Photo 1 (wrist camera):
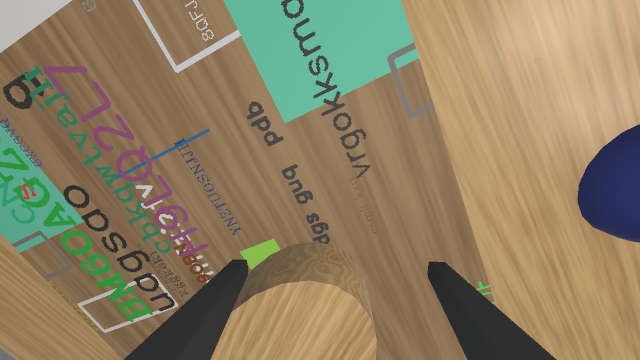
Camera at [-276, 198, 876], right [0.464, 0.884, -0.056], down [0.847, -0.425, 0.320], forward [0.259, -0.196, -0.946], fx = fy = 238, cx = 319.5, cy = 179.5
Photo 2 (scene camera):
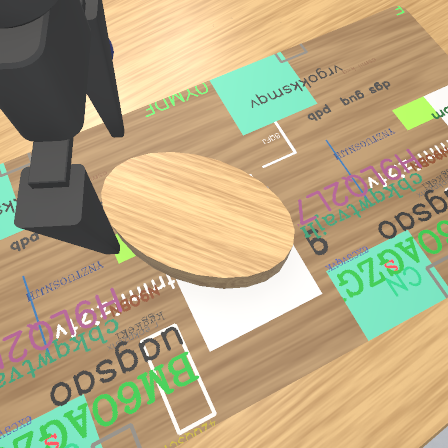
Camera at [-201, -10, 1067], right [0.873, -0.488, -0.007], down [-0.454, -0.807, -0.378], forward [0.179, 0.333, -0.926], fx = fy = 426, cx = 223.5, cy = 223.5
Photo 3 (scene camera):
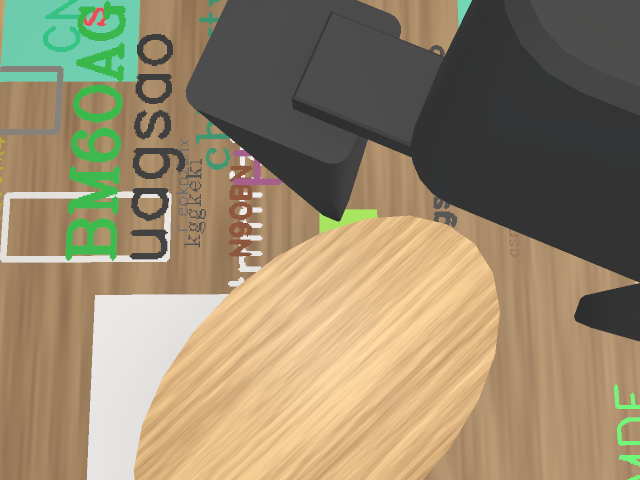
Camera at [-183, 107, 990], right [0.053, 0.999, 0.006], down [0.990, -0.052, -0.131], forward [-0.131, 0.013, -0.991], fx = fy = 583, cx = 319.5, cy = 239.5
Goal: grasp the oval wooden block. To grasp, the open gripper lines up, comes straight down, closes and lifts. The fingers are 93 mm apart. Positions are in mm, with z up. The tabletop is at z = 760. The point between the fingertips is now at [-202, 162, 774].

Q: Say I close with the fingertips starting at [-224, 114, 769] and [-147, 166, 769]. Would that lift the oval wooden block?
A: Yes

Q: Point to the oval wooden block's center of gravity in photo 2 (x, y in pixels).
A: [197, 219]
